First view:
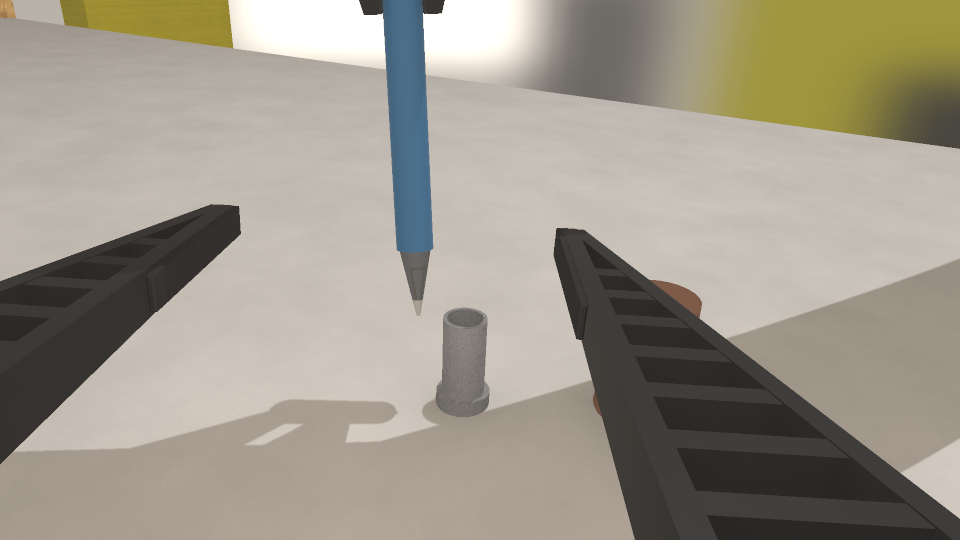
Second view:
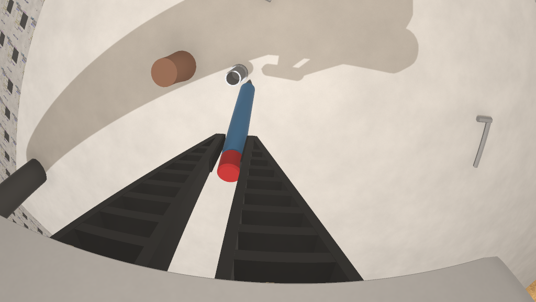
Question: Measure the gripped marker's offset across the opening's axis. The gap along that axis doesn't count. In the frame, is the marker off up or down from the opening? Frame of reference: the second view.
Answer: down
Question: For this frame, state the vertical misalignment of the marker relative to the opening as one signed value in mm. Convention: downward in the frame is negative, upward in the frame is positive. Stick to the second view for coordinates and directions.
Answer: -1 mm
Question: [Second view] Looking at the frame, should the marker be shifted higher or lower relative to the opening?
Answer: Higher
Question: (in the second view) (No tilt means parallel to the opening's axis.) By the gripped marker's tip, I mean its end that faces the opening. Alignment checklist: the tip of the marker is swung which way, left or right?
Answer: left
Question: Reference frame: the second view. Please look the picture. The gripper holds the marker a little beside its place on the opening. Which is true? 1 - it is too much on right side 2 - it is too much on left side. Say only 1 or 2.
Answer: 1
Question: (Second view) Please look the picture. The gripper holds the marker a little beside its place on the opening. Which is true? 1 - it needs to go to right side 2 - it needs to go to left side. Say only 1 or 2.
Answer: 2
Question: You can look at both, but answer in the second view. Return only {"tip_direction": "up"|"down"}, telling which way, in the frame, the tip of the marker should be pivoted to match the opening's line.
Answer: {"tip_direction": "down"}
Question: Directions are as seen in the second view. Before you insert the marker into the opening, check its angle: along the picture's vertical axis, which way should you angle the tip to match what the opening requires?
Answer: Down
